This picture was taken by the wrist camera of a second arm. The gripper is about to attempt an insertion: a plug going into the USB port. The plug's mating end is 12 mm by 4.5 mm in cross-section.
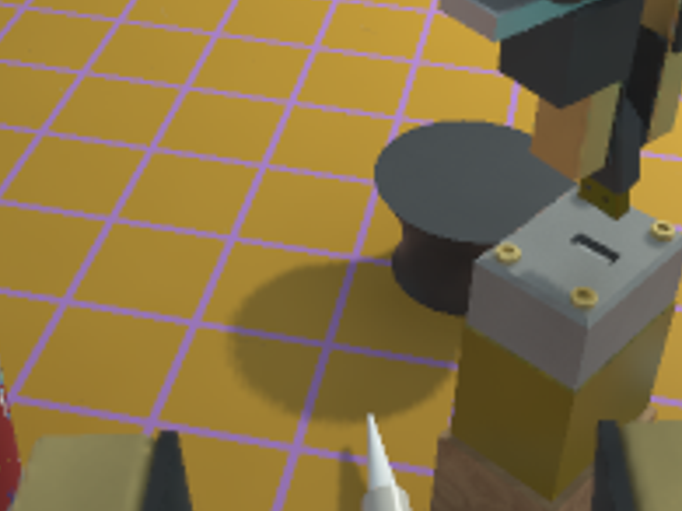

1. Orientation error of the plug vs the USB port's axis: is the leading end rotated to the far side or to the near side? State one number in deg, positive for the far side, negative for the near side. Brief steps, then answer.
If it were straight, the plug would be seen about 53° from end-on
It's seen about 40° from end-on
Its back end leans 53 - 40 = 13° to the near side, so its leading end points to the far side
Final answer: 13
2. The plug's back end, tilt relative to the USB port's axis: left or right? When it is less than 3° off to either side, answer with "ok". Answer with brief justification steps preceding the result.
Leading end at [603, 203]
10 mm back along its center line: [603, 175]
If it were straight, that would be at [610, 169]
The difference has a component of 5.6 px left
At about 4.4 px/mm, that's 5.6 / 4.4 = 1.3 mm
Its back end leans asin(1.3 / 10) = 7° that way, so its leading end points right
Final answer: left
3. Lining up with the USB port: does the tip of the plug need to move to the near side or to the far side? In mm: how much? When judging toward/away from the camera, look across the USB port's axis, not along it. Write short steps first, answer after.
Leading end at [603, 203], USB port at [595, 248]
Gap along the axis ≈ 10.6 mm
Pushed straight in, it lands at [596, 238]
Its miss has a component of 10.4 px to the far side
Scale that way ≈ 2.6 px/mm
Offset = 10.4 / 2.6 = 4.0 mm
Final answer: 4.0 mm to the near side
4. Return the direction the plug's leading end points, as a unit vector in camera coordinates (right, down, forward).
[0.14, 0.61, 0.78]
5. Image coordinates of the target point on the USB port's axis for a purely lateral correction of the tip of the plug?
[602, 213]
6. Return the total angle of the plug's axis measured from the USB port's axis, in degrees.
16
